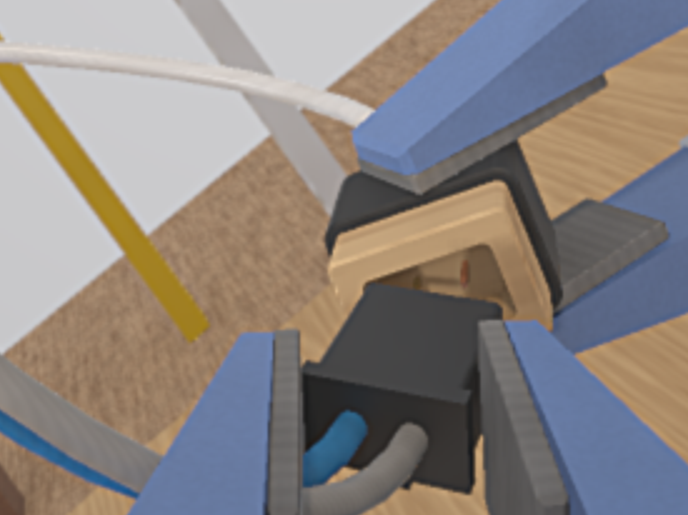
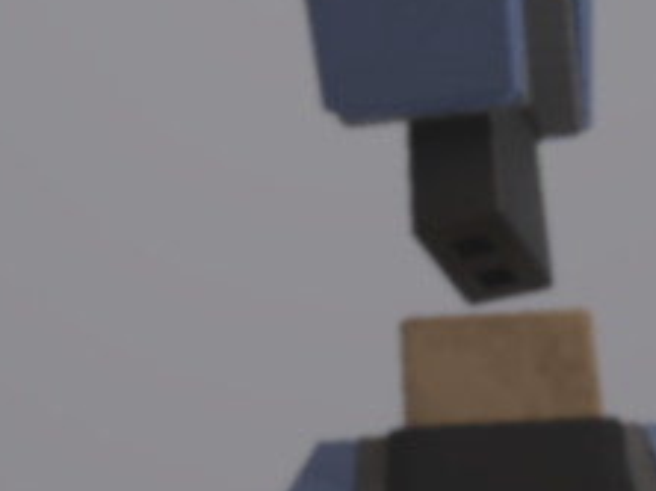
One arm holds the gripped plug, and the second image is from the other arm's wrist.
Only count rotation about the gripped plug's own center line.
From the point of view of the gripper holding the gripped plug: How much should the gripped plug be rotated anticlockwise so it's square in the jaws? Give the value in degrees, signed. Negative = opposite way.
-2
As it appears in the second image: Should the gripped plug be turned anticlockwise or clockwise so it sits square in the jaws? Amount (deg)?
anticlockwise, 2 degrees
